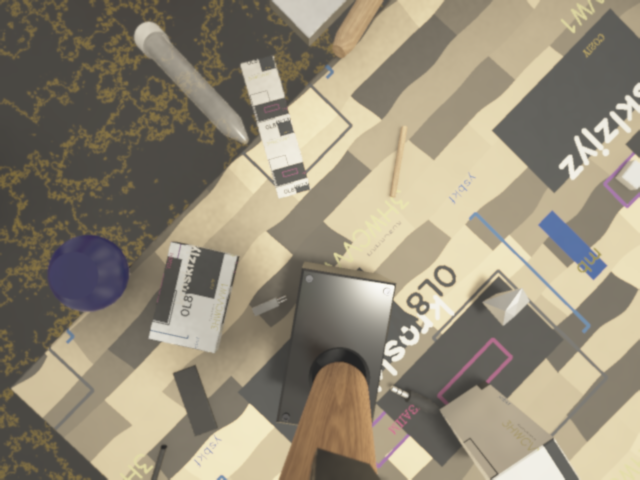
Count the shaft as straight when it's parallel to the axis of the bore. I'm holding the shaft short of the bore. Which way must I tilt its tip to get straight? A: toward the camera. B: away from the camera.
A

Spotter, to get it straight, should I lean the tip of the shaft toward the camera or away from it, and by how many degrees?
Toward the camera, 8.1°

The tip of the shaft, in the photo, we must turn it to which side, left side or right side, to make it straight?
left

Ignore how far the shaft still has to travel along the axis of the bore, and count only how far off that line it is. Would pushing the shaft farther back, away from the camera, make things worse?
Yes

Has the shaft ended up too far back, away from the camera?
Yes
